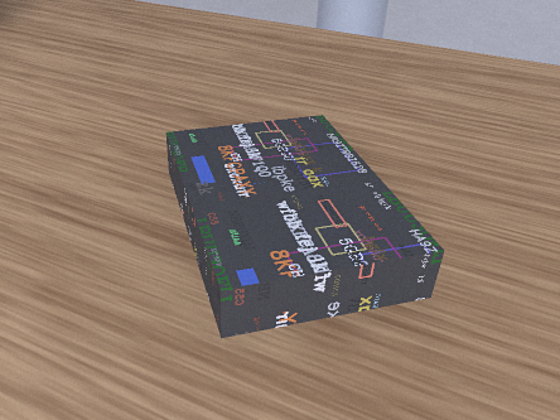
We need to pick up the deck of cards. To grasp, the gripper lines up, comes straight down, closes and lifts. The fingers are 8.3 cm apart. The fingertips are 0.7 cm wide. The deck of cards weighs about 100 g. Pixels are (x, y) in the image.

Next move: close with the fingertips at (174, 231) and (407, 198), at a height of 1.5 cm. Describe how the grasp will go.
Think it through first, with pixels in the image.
Way in: clear.
The fingers overlap it by 0.4 cm from their tips.
Width at the pads: 6.8 cm
Once gripped, the pads press on it head-on.
Weight: about 100 g
Center of mass: (281, 204), 1.4 cm horizontally from the middle of where it's gripped
The pads can hold that.
Answer: It's held firmly, and lifts cleanly.
